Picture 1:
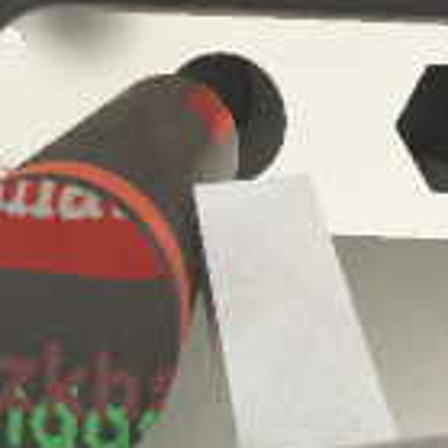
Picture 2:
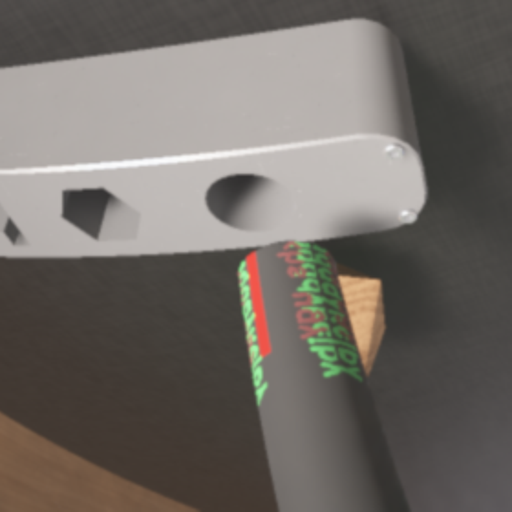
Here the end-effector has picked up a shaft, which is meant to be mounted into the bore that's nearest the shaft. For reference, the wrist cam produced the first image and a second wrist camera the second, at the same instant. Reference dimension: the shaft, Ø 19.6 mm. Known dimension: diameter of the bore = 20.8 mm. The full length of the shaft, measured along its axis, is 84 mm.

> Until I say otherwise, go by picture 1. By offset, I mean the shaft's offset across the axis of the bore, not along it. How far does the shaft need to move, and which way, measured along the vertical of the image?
1.2 mm toward the top
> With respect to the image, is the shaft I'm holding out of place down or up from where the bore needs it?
down
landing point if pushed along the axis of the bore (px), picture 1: [164, 126]
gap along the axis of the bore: 19.1 mm
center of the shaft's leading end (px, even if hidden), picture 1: [171, 143]
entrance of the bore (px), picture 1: [221, 118]
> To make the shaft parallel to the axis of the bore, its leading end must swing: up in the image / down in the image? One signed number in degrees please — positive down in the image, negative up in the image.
1
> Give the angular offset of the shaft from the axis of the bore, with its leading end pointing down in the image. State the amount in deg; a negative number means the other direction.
-1
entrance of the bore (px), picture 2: [250, 204]
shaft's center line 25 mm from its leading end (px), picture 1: [147, 175]
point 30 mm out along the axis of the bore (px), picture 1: [244, 145]
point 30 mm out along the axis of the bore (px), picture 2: [243, 317]
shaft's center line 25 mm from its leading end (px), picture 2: [307, 369]
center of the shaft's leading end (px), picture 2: [286, 264]
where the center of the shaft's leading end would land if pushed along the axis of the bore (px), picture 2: [287, 195]
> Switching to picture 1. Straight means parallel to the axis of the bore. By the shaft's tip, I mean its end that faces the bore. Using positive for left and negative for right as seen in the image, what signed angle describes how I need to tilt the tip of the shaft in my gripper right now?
10°
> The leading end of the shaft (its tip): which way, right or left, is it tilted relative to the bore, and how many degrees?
Right, 10°
